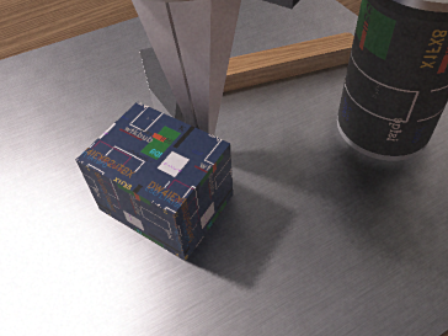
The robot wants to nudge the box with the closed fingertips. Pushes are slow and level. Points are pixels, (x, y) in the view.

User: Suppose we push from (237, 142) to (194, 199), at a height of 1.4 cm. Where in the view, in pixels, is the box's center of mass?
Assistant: (160, 178)

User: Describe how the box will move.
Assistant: It slides, and turns clockwise by about 20° (seen from above).
